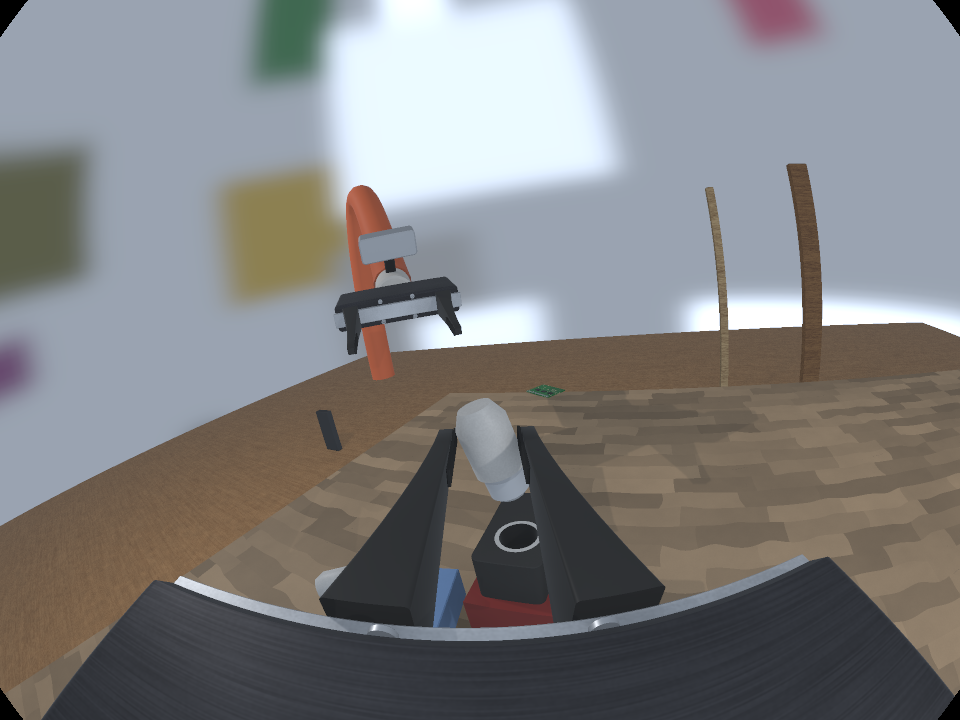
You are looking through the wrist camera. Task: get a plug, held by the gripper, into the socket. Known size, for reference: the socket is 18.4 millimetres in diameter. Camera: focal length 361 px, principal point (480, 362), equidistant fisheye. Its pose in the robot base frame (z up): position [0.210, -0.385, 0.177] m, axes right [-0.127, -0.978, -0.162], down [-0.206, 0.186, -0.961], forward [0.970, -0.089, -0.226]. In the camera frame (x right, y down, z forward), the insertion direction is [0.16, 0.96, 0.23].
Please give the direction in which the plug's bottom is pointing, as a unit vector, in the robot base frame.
[-0.03, -0.22, -0.97]

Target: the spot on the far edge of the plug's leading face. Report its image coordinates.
(511, 484)

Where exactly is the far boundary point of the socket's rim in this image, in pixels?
(516, 524)

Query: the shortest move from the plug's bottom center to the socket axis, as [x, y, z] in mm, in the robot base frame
[0.2, 0.2, 0.0]

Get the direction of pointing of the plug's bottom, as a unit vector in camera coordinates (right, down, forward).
[0.38, 0.90, 0.21]

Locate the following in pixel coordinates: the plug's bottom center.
(512, 492)

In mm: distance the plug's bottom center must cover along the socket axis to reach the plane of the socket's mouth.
25.6 mm

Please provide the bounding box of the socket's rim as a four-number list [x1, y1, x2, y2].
[498, 523, 537, 549]

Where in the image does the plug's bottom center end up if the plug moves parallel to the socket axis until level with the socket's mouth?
(518, 536)

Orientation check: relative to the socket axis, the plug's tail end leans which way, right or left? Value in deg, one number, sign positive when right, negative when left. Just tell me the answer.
-13

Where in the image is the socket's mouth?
(518, 535)
